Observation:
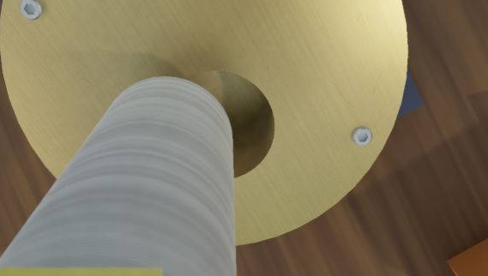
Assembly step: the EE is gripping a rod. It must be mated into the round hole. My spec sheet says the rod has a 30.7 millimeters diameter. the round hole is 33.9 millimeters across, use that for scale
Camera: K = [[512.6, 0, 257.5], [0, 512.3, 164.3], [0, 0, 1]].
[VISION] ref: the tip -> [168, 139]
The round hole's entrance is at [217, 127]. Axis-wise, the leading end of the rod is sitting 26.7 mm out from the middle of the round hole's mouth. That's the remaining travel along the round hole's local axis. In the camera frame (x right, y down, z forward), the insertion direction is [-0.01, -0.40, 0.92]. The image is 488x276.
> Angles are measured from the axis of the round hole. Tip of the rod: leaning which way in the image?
Left
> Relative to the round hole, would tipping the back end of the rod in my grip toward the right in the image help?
No
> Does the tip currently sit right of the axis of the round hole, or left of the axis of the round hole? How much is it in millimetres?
left, 11.3 mm
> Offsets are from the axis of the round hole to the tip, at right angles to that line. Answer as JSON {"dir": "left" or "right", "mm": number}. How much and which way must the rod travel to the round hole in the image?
{"dir": "right", "mm": 11.3}
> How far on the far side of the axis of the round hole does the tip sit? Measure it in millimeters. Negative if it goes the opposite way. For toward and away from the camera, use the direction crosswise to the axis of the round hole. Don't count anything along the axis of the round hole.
-3.0
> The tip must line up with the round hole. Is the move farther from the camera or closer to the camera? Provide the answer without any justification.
farther
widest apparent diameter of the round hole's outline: 116 px
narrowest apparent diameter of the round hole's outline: 108 px
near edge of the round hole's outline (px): [234, 73]
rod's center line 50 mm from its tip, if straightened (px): [118, 256]
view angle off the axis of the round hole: 19.6°
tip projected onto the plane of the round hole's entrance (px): [182, 107]
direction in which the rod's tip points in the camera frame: [-0.05, -0.39, 0.92]
